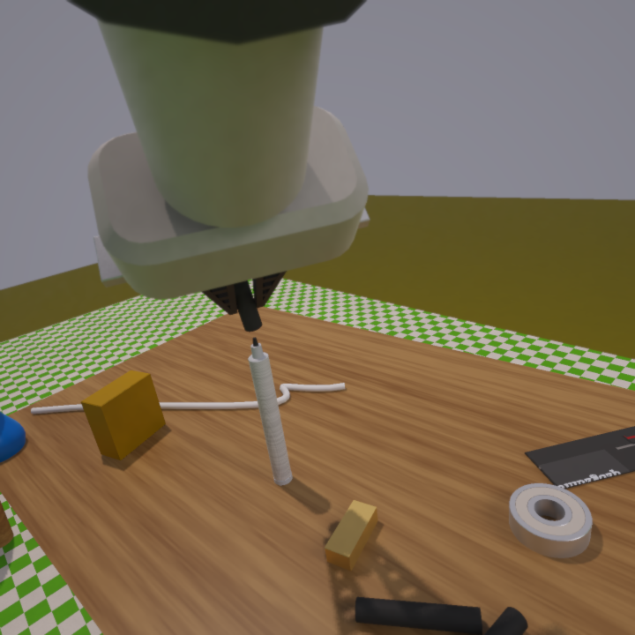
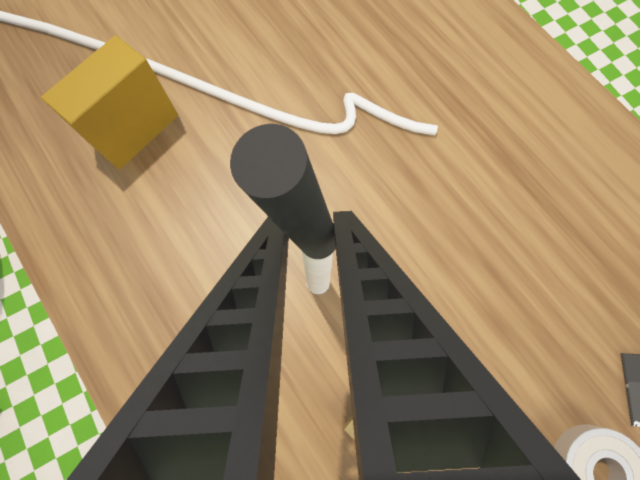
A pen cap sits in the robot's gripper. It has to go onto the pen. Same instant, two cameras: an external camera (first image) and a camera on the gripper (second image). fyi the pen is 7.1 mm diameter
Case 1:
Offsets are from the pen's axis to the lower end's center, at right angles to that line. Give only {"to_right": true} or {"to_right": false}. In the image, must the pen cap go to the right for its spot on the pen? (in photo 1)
{"to_right": false}

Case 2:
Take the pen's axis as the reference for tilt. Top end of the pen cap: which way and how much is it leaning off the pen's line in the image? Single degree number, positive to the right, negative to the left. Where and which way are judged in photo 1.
-6.5°

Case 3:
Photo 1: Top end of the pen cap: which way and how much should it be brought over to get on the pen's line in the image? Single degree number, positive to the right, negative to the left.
6.5°

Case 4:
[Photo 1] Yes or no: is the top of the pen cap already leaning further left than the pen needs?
yes

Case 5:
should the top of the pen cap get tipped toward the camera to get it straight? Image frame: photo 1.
no

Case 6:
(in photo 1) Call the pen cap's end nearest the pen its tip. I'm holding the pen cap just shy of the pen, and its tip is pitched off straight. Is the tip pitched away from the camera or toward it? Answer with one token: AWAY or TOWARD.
AWAY

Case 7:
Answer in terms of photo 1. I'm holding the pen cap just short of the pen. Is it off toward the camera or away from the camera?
It's off toward the camera.

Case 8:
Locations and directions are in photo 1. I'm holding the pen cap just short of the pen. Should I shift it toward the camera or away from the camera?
I should shift it away from the camera.
